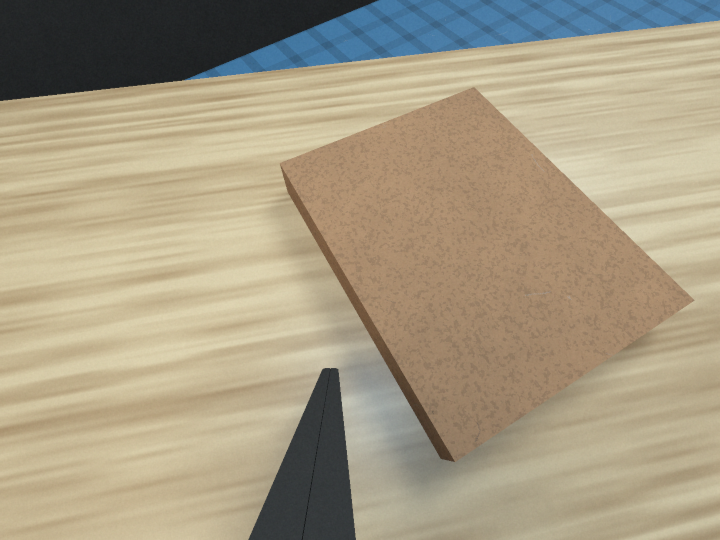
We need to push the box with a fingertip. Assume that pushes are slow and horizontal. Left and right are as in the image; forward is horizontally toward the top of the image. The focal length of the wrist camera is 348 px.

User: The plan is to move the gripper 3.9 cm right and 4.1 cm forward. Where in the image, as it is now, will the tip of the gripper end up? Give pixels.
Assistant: (424, 275)

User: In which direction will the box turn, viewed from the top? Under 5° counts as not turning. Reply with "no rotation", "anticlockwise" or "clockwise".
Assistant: no rotation

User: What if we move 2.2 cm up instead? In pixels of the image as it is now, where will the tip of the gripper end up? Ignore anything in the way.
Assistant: (326, 360)

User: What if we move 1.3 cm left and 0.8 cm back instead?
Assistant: (294, 394)
